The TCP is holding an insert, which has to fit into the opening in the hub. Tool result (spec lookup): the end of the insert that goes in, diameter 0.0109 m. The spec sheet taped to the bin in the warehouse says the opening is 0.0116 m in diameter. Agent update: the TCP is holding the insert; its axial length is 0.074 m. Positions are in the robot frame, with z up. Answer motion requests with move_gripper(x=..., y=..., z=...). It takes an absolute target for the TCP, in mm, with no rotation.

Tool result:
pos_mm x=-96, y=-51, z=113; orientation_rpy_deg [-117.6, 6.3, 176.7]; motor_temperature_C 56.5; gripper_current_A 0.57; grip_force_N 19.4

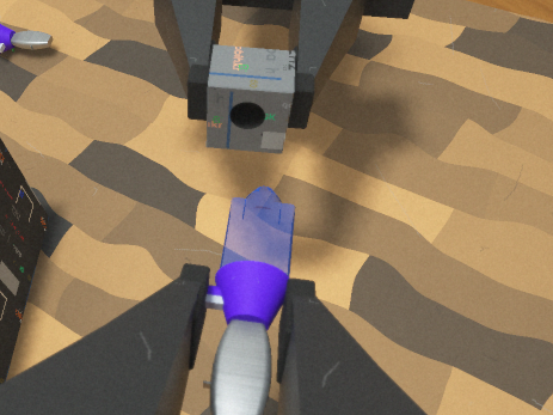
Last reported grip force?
19.4 N
